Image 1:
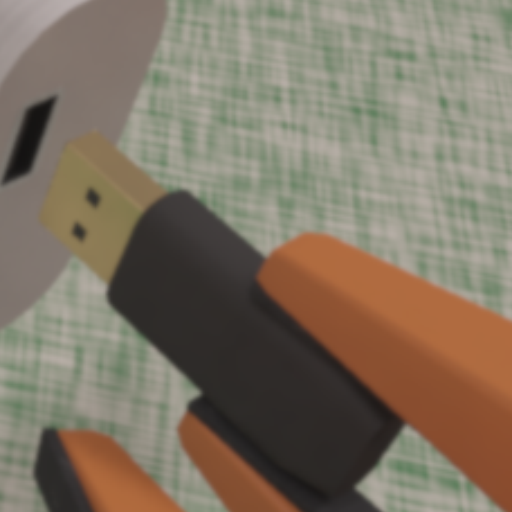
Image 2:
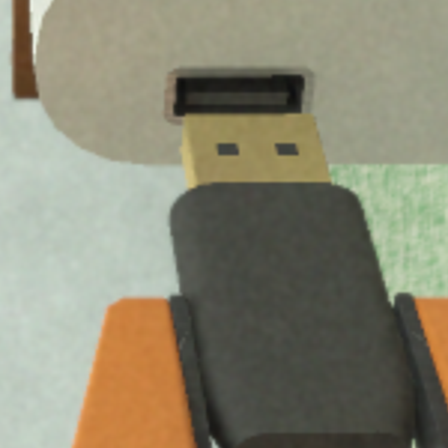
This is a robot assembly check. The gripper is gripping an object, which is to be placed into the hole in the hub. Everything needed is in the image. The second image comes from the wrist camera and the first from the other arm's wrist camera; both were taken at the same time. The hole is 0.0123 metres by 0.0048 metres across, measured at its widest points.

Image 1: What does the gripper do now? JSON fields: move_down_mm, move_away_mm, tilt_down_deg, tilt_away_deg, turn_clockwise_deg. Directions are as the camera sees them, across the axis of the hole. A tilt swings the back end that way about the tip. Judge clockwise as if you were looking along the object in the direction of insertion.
{"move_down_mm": 0.0, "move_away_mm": 0.0, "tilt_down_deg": 0, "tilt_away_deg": 0, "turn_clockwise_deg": 0}
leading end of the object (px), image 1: (65, 174)
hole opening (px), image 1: (27, 141)
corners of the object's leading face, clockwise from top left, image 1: (64, 141), (96, 127), (65, 205), (35, 219)
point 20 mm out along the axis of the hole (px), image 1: (157, 257)
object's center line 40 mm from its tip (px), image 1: (354, 435)
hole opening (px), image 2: (238, 95)
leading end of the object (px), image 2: (246, 132)
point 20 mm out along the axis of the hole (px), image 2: (267, 226)
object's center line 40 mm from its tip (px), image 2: (315, 438)
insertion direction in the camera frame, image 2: [0.01, -0.57, 0.82]
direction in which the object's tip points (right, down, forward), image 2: [0.01, -0.57, 0.82]
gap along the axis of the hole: 0.006 m
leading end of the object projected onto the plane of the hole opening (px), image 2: (238, 95)
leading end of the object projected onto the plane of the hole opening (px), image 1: (28, 141)
